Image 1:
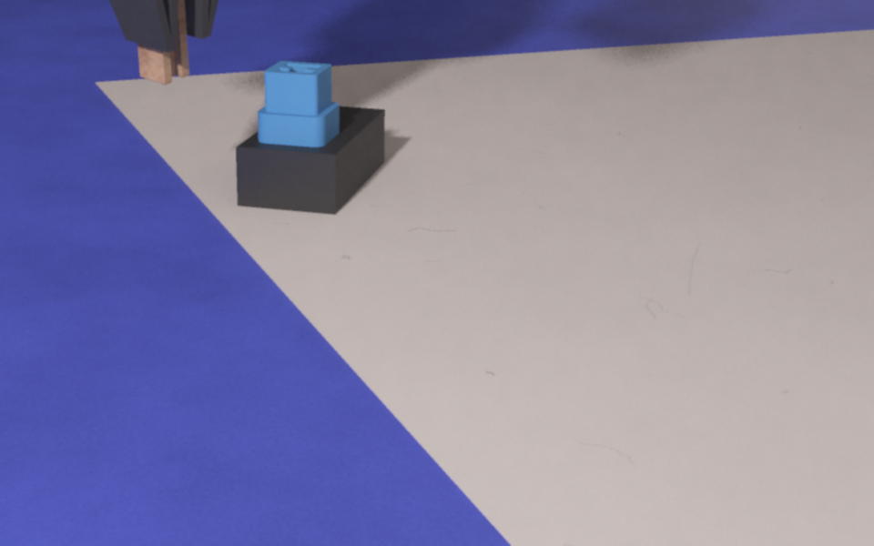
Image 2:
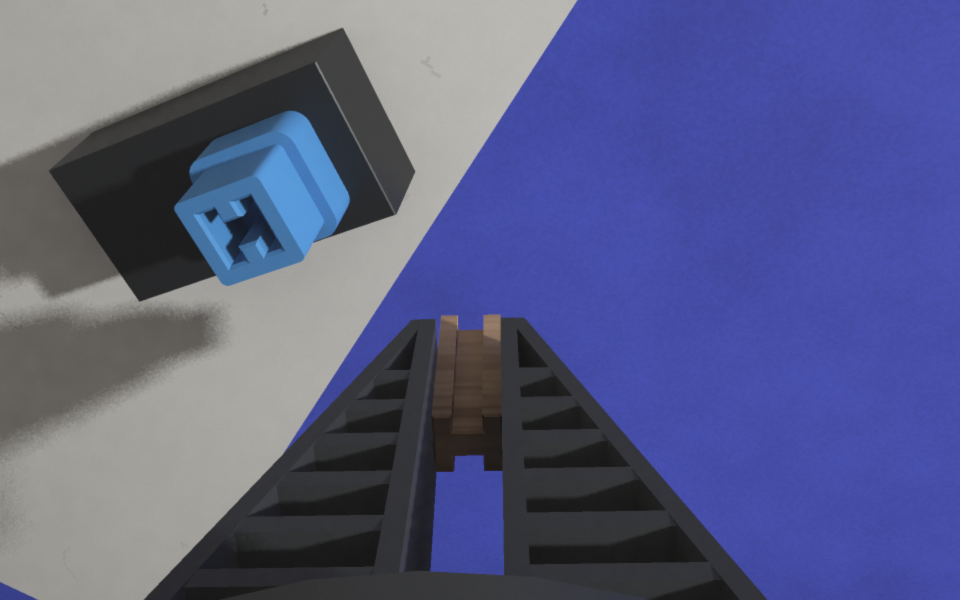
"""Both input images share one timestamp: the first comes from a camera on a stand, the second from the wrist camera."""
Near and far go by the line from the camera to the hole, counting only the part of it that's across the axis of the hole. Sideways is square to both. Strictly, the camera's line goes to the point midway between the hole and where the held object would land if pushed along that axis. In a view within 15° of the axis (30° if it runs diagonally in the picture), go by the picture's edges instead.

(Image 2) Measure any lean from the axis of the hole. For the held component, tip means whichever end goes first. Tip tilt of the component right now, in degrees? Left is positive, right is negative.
+4°
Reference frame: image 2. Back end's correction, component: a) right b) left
b
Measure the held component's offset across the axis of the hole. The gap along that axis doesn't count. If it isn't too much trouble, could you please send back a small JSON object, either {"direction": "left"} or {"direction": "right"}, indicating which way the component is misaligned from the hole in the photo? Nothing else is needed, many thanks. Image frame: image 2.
{"direction": "right"}
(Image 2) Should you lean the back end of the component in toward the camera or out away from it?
away
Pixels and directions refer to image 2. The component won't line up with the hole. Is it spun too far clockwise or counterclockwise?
It's spun 22° too far clockwise.
